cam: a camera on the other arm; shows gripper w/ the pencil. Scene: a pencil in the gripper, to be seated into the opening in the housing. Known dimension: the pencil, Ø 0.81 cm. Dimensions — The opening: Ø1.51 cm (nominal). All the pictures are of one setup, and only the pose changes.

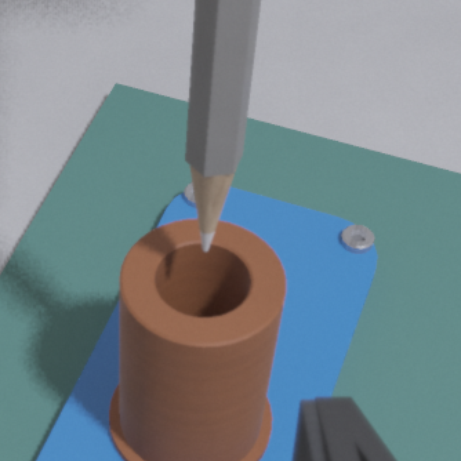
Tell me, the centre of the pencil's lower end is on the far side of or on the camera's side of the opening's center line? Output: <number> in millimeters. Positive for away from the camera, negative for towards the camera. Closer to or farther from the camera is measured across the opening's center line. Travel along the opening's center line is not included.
0
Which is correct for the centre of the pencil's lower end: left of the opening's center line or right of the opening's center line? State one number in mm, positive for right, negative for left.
0
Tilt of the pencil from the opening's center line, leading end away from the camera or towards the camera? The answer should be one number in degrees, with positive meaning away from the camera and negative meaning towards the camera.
0
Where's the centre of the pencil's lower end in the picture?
(205, 249)

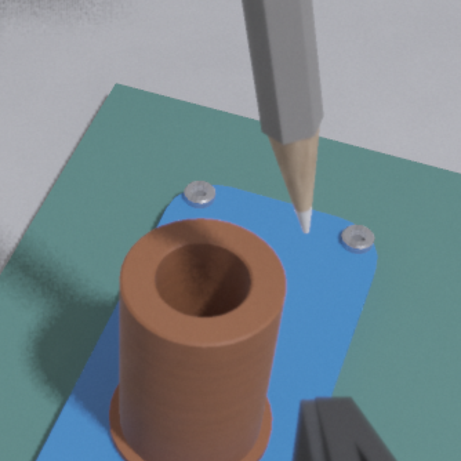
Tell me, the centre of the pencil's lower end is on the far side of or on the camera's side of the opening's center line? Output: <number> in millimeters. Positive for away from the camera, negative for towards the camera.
-3
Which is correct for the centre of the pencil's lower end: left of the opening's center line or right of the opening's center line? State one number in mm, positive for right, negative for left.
+14
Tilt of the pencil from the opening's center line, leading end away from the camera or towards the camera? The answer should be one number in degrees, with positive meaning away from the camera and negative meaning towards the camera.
-3
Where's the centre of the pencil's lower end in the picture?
(306, 231)

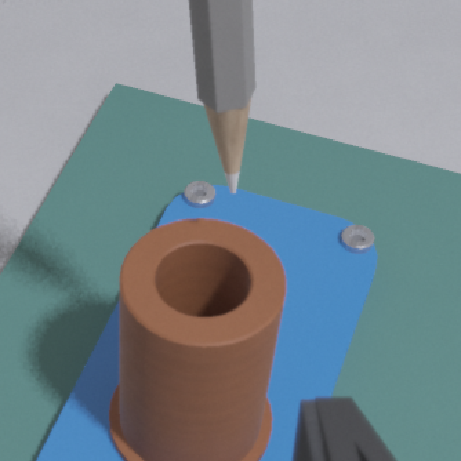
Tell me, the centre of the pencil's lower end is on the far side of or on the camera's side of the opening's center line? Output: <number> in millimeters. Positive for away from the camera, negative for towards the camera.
+7
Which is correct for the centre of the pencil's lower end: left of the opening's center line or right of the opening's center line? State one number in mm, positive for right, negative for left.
+3
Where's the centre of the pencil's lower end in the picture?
(233, 191)

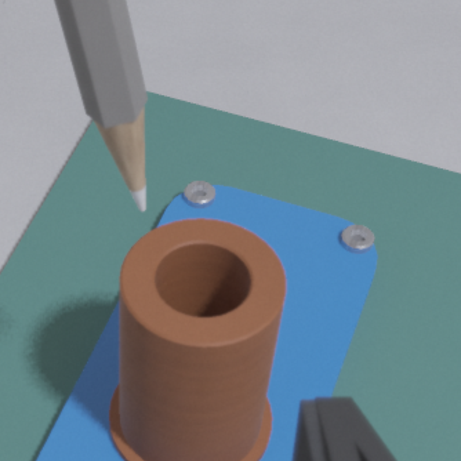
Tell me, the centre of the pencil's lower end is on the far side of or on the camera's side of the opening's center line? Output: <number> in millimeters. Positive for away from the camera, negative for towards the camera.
-4
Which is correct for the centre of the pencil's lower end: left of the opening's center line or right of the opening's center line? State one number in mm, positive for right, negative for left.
-10
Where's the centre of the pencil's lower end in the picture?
(142, 209)

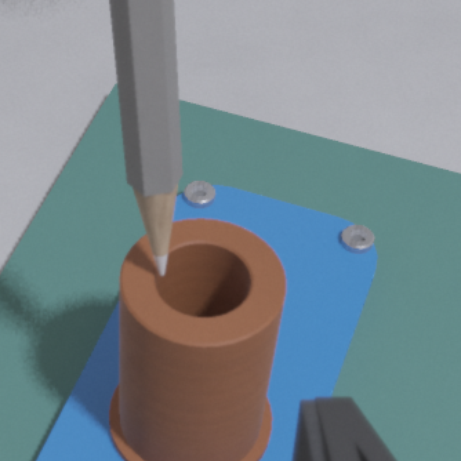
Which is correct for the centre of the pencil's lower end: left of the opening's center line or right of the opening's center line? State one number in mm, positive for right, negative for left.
-6
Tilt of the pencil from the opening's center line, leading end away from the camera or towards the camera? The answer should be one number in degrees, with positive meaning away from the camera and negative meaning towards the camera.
-5
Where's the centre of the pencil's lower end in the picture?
(161, 273)

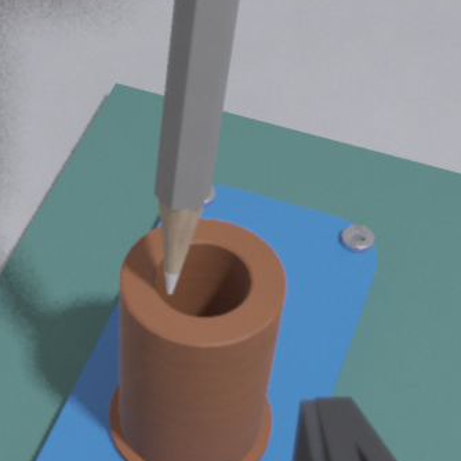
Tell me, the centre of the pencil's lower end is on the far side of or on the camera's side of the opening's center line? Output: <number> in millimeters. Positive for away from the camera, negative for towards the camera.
-5
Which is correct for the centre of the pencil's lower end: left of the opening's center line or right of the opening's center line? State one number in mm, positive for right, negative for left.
-5
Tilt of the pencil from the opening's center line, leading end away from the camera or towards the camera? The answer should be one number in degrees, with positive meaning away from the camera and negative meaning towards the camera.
-8
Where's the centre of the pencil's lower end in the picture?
(169, 292)

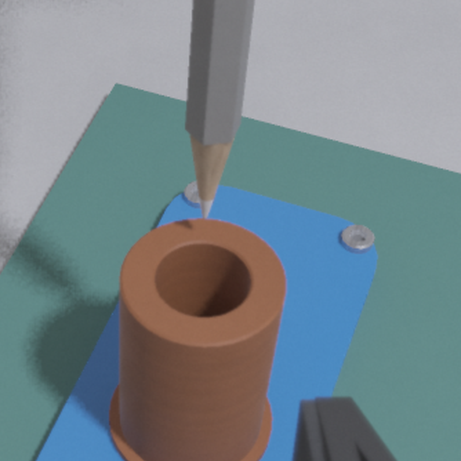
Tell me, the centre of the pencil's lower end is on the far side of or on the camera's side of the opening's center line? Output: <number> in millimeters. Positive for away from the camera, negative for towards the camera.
+9
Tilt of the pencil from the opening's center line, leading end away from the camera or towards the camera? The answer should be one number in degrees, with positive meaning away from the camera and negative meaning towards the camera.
+1
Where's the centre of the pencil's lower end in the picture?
(204, 216)

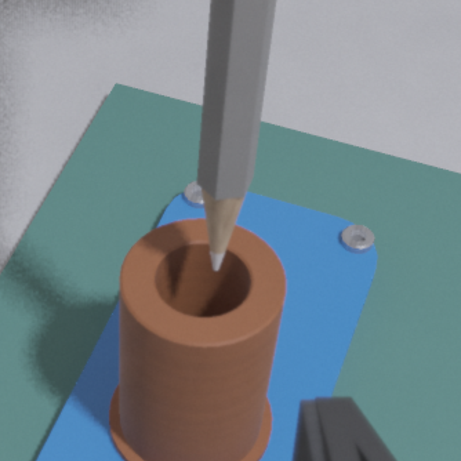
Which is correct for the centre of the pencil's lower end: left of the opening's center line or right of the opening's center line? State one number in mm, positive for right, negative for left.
+2
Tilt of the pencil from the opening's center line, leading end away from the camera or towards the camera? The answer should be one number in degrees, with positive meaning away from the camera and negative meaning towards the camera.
0
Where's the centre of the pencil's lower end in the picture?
(215, 268)
